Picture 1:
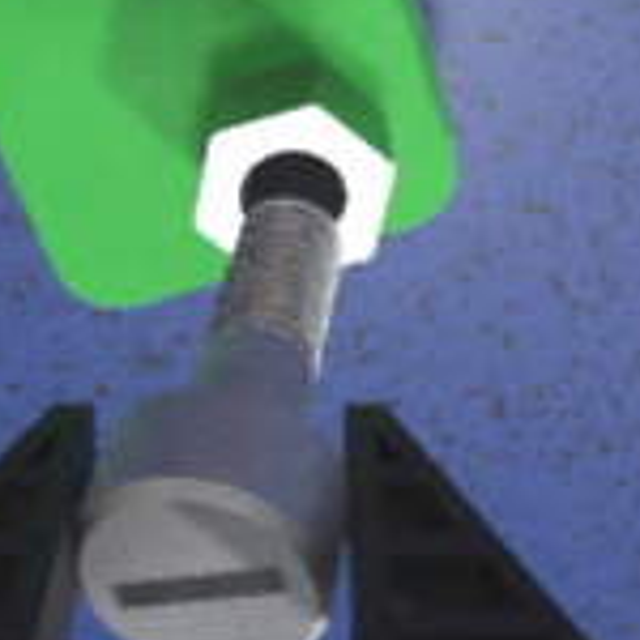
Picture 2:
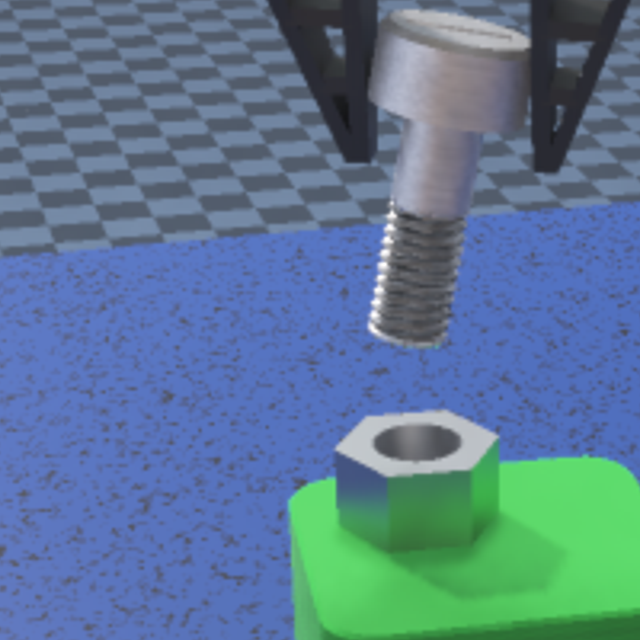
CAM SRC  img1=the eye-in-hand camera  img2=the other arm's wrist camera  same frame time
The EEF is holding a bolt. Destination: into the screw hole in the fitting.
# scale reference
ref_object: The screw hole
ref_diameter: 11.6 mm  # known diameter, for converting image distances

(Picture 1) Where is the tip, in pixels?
[292, 239]
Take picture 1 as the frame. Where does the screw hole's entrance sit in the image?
[293, 197]
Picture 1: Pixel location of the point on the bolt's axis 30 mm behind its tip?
[223, 493]
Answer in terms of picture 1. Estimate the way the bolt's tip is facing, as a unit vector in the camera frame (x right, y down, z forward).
[0.17, -0.47, 0.87]
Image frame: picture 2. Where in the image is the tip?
[407, 335]
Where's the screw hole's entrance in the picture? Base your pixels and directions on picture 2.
[417, 442]
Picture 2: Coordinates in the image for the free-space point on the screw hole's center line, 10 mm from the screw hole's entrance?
[416, 371]
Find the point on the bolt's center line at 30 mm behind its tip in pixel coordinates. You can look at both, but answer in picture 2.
[448, 100]
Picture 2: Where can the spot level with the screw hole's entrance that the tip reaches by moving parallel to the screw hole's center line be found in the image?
[410, 463]
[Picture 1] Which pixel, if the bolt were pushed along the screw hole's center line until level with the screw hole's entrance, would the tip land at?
[292, 141]
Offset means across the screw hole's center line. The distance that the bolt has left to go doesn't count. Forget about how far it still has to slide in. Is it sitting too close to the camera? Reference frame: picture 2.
Yes
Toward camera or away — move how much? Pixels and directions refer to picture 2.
6.4 mm away from the camera.
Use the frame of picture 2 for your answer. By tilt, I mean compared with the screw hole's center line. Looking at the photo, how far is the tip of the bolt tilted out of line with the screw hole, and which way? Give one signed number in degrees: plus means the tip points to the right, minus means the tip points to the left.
-10°
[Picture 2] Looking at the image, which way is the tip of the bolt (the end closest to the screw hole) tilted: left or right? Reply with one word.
left
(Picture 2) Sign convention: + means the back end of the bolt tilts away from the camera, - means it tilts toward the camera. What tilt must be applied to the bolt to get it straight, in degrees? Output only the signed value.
-4
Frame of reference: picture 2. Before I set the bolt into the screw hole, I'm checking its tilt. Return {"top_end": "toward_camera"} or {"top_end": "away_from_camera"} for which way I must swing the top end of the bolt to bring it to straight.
{"top_end": "toward_camera"}
